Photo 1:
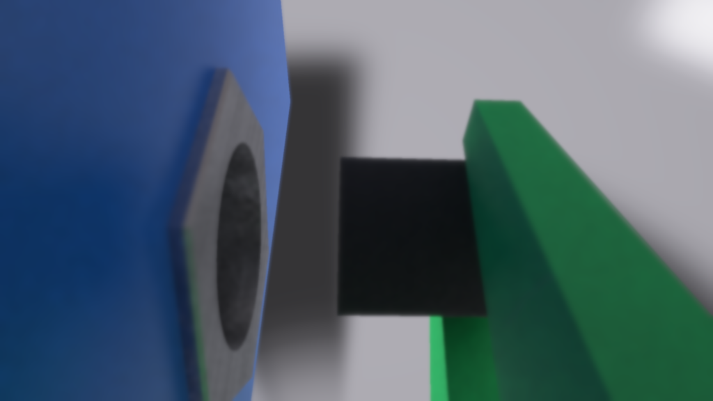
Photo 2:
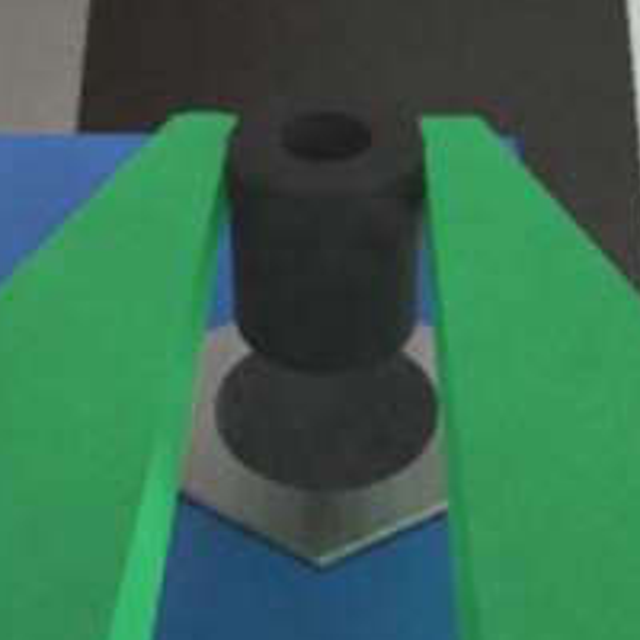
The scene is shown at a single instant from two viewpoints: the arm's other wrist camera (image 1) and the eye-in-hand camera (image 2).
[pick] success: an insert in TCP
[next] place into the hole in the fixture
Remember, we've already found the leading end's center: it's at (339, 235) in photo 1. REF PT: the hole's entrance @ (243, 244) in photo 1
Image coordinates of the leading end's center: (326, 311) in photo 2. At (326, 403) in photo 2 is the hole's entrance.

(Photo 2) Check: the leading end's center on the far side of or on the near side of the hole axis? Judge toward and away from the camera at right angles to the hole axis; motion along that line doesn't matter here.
Far side
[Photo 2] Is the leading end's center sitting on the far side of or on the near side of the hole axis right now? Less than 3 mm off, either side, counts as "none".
none
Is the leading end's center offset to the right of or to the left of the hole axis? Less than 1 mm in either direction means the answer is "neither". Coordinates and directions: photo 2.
neither
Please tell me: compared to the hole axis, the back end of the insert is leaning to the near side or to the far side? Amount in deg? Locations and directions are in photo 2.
0 deg
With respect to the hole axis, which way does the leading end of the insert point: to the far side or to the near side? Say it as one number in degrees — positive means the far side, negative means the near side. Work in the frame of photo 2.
0
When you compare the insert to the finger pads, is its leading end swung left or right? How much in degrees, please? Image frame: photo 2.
0 deg
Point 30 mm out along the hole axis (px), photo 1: (504, 248)
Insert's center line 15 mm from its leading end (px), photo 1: (466, 237)
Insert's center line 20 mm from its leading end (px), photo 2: (324, 136)
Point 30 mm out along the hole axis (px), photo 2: (324, 152)
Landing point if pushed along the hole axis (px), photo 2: (326, 393)
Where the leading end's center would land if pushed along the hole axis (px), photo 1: (245, 233)
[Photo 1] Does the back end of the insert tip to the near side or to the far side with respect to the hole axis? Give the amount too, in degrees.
0 deg
